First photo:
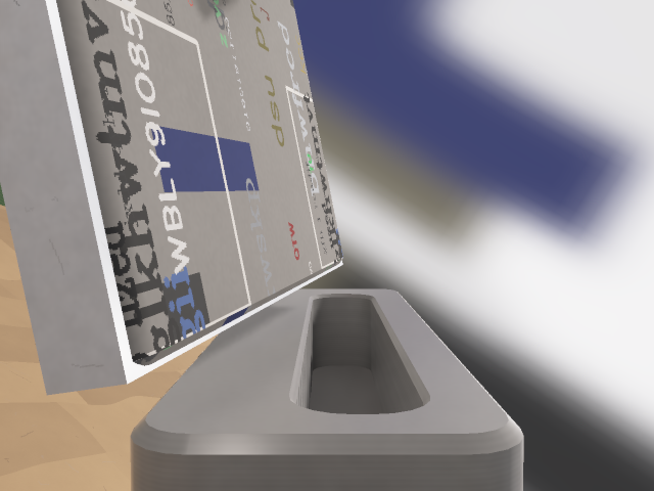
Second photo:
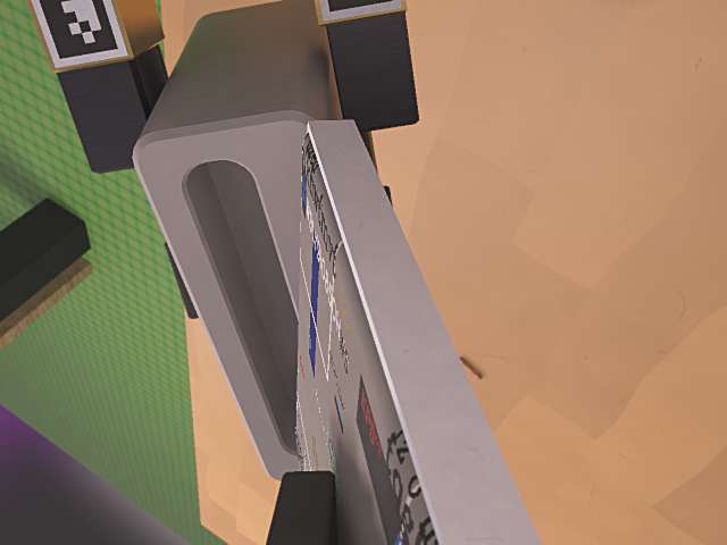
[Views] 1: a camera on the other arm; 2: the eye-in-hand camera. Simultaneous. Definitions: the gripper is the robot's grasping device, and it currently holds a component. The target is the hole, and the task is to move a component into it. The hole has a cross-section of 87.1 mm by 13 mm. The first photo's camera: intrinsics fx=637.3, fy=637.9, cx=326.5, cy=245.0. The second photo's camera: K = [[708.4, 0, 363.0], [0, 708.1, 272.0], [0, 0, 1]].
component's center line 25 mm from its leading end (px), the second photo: [343, 402]

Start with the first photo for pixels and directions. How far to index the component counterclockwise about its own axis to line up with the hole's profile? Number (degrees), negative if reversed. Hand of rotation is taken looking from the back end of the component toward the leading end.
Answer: 14
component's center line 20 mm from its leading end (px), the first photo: [230, 167]

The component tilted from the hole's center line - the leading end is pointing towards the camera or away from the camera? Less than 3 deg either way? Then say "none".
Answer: none
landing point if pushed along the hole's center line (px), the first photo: [258, 339]
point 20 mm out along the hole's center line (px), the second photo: [261, 404]
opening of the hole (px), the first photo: [347, 328]

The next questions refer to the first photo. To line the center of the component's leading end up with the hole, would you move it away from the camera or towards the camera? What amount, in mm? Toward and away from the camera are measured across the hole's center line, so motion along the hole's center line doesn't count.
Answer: 8.9 mm away
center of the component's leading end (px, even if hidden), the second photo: [321, 312]
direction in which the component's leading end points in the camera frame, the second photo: [-0.20, -0.59, 0.78]

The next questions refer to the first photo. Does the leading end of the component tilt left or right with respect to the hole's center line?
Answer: right

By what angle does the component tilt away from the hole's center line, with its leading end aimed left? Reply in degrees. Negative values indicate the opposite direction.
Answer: -11
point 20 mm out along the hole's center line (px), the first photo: [347, 204]
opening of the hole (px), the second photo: [271, 334]

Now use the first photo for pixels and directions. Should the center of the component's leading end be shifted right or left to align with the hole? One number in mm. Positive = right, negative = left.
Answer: 13.8

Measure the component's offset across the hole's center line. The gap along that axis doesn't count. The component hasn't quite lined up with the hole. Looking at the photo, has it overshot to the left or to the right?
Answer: It has overshot to the left.
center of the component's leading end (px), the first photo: [258, 301]
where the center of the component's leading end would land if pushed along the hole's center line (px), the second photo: [322, 294]
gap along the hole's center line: 5.6 mm
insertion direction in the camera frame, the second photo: [-0.01, -0.63, 0.78]

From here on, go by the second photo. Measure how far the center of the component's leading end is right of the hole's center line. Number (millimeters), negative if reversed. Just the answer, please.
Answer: 10.1

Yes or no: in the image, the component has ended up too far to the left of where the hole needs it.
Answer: No
